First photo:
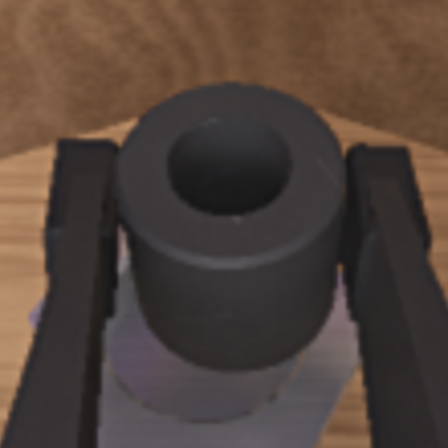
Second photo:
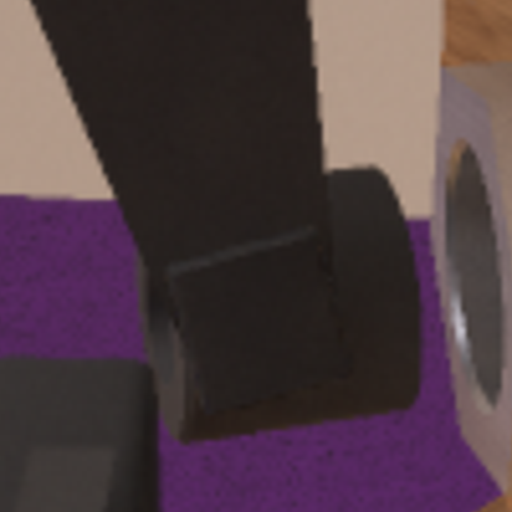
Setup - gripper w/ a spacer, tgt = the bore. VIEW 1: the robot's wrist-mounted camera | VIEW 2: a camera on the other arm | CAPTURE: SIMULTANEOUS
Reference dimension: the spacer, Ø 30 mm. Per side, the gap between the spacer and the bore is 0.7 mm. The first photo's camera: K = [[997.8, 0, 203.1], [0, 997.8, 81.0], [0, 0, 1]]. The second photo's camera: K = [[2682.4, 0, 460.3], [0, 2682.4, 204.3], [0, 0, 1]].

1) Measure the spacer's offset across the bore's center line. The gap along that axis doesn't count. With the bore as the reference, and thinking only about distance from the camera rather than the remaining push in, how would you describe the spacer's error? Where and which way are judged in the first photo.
Further from the camera than the target

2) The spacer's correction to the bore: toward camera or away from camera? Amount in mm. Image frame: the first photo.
Toward camera, 2.0 mm.

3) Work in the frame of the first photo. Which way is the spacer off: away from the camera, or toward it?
away

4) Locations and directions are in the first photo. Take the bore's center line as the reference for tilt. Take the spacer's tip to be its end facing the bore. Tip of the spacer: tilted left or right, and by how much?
Right by 6°

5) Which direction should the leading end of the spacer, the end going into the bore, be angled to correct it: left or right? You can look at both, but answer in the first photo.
left

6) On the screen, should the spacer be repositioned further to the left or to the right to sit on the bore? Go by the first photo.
It should be repositioned further to the left.

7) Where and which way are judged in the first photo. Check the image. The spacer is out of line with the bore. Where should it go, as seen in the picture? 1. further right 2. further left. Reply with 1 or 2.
2
